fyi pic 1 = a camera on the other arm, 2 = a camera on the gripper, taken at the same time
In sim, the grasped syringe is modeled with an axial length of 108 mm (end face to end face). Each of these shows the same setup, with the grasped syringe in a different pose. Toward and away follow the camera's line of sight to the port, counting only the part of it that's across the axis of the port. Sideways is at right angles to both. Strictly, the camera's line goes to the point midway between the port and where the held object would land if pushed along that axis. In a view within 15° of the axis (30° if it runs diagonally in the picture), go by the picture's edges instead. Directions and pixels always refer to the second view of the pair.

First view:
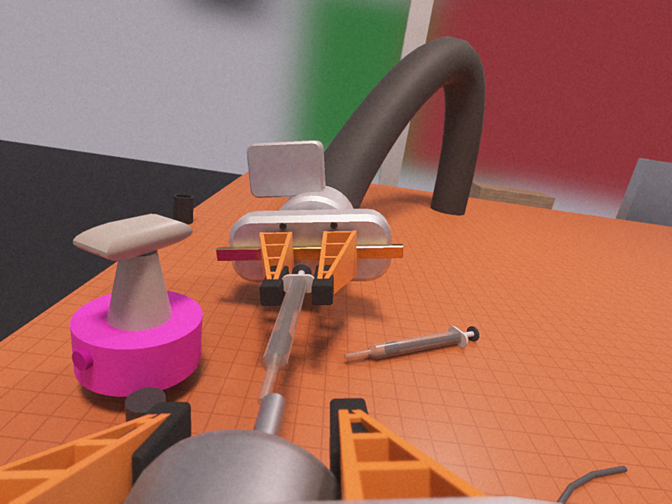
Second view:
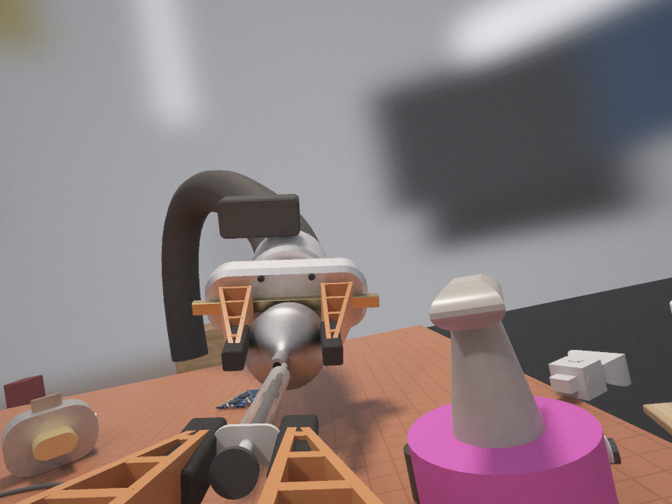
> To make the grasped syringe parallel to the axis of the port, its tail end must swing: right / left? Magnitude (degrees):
1 degree right
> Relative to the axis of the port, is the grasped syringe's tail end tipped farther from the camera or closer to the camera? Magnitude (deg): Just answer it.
2 degrees closer
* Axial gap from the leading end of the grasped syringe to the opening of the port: 0.4 mm

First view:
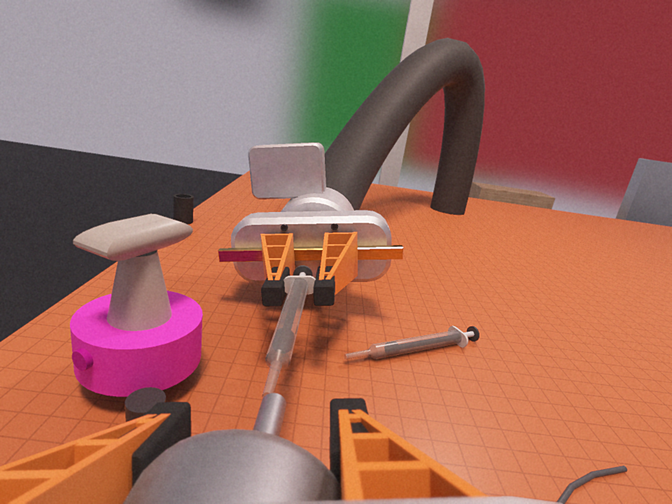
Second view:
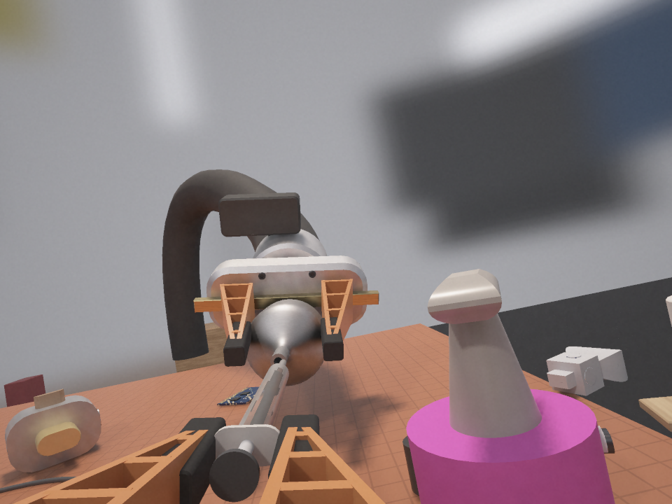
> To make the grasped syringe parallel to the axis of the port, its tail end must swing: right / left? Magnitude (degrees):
0 degrees
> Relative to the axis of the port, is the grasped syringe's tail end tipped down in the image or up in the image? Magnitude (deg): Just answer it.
1 degree up
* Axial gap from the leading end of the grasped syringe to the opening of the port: 3.3 mm

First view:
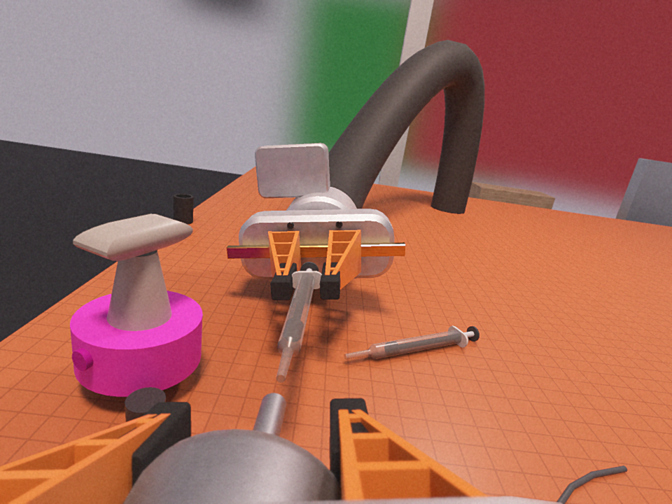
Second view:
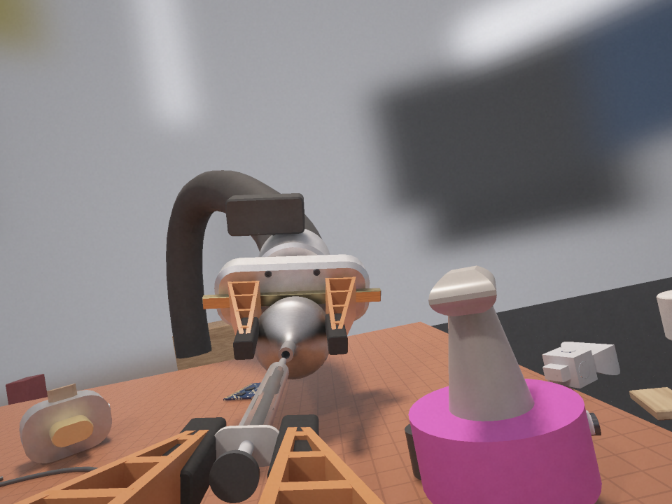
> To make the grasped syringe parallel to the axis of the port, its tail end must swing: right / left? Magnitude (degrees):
0 degrees
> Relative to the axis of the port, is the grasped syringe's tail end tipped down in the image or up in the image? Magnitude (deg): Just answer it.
0 degrees
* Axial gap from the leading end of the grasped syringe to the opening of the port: 13.0 mm

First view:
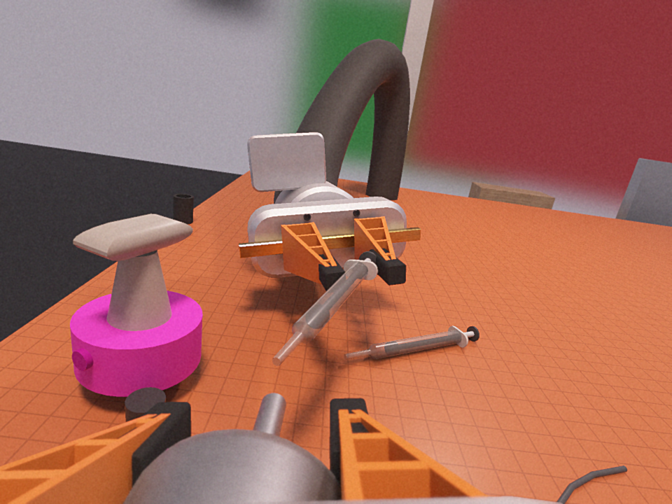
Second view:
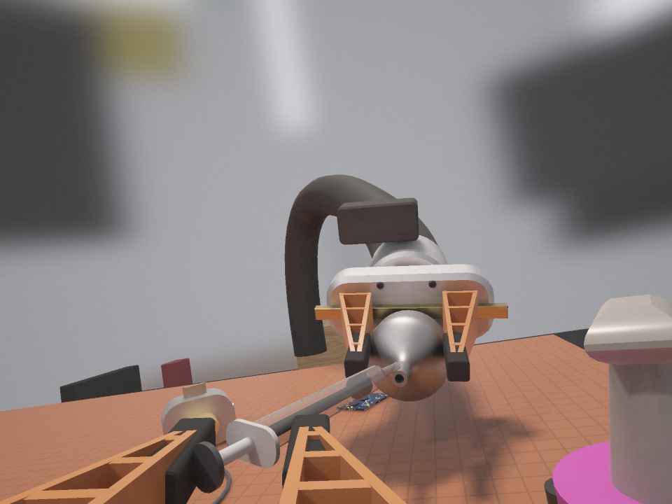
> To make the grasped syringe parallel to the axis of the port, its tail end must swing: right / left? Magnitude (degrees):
18 degrees right
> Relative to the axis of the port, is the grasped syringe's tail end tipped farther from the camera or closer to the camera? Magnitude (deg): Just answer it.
7 degrees farther
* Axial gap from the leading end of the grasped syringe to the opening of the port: 10.0 mm
